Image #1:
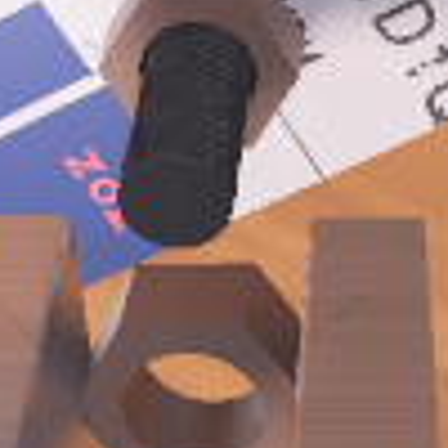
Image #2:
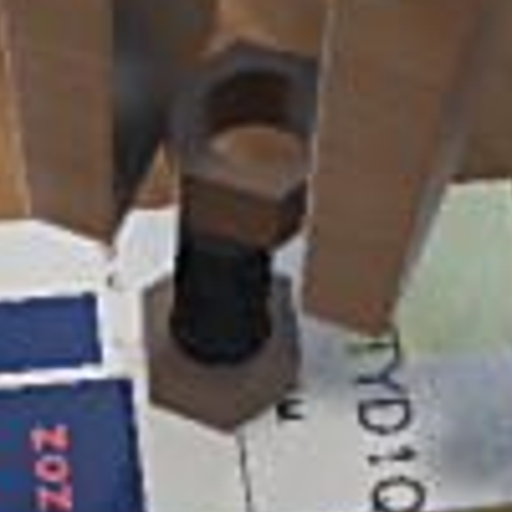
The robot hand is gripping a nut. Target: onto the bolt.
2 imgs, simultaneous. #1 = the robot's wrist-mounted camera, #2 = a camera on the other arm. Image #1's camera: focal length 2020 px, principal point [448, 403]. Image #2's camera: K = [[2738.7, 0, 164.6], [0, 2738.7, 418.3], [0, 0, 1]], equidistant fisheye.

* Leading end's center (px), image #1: [207, 346]
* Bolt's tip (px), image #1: [175, 204]
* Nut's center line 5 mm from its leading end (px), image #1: [197, 393]
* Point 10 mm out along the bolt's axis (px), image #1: [159, 293]
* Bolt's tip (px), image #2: [226, 216]
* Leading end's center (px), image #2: [256, 172]
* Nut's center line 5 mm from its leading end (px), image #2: [257, 131]
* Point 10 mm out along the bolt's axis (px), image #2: [230, 146]
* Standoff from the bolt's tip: 12.0 mm
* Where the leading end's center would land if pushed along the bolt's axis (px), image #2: [250, 255]
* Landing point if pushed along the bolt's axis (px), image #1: [223, 236]

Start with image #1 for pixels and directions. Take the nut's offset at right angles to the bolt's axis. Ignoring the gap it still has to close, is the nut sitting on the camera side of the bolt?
No

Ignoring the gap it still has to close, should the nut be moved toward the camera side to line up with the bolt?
Yes

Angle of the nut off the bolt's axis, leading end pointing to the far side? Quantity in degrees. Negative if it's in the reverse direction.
2
